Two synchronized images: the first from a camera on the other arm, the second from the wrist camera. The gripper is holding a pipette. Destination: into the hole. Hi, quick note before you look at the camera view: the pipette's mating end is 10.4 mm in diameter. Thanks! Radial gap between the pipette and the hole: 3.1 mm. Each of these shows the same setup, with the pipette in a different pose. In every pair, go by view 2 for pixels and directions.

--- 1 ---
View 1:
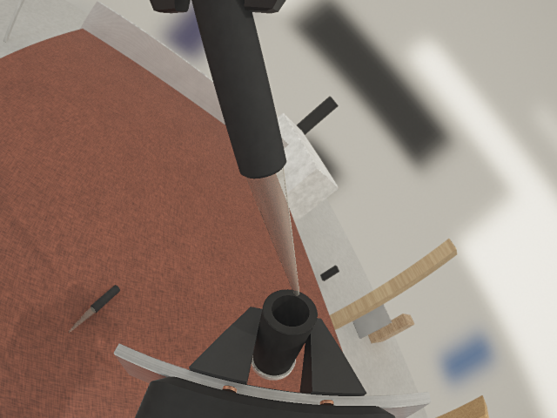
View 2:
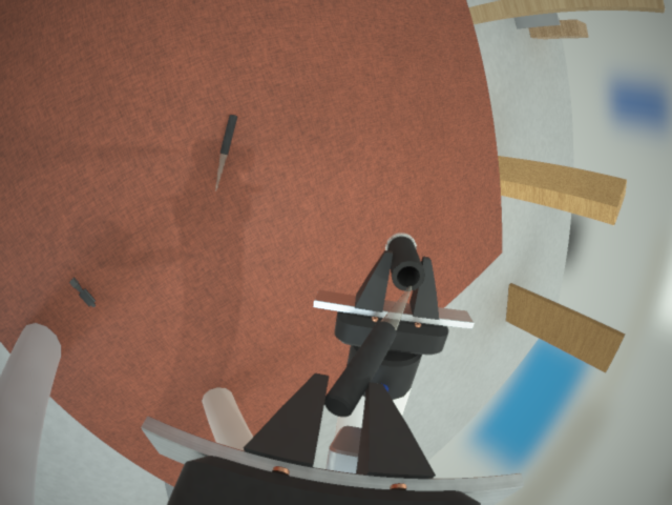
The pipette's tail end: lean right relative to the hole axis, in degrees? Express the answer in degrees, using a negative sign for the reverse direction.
-20
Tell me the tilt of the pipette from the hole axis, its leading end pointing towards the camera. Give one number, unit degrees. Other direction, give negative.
-7
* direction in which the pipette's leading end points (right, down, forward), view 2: [0.45, -0.33, 0.83]

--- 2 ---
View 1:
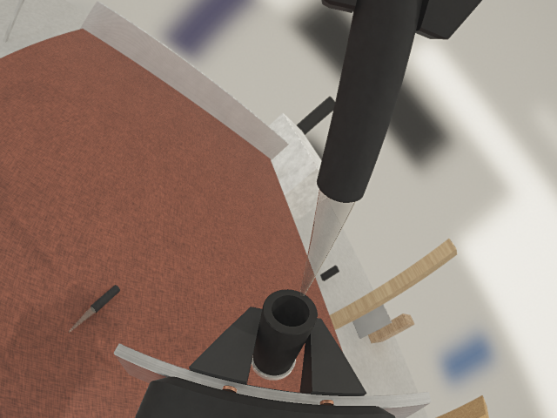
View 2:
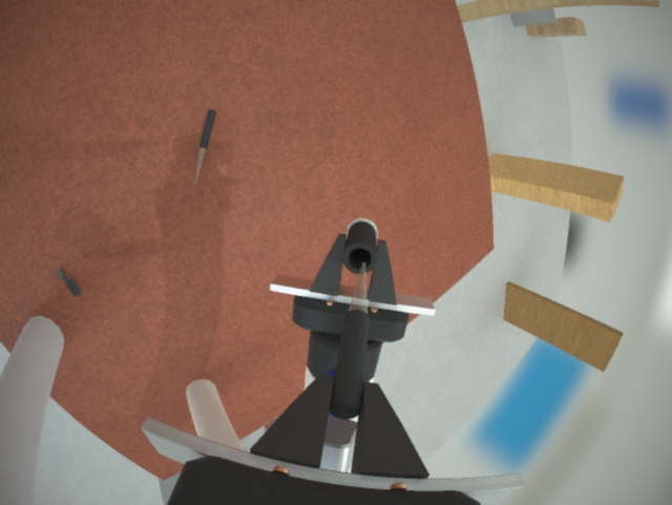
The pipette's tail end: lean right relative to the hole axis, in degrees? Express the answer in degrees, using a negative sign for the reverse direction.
-2
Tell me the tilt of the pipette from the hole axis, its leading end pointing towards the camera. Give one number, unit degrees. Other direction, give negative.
8
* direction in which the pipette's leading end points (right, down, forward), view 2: [0.14, -0.50, 0.86]
